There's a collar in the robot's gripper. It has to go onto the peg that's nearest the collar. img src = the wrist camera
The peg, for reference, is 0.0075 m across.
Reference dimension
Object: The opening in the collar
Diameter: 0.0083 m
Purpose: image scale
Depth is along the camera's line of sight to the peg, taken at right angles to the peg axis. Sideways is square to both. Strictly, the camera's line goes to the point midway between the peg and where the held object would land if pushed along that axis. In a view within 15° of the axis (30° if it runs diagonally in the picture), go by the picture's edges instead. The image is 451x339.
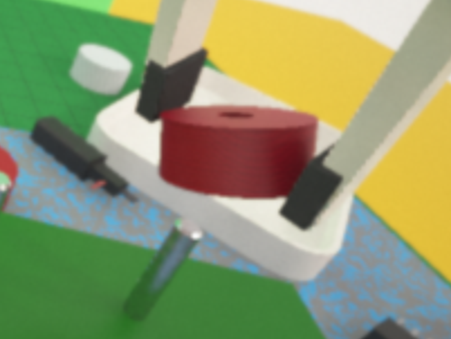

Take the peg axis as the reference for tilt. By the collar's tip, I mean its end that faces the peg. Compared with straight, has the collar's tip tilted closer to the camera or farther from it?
Closer to the camera.
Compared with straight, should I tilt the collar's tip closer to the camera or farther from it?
Farther from the camera.
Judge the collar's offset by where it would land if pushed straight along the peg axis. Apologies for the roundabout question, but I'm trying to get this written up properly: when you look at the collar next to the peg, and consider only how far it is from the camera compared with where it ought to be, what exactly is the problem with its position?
It's too far from the camera
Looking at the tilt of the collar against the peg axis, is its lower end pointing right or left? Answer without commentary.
right
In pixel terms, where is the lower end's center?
[230, 178]
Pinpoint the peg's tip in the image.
[190, 226]
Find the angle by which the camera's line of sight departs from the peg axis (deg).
60
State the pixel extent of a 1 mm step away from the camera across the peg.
1.9
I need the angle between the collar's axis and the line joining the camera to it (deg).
75
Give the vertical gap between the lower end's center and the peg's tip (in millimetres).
16.9
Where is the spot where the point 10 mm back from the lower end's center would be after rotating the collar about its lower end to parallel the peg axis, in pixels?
[251, 147]
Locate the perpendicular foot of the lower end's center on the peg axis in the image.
[221, 178]
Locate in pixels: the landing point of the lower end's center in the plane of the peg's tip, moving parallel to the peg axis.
[199, 226]
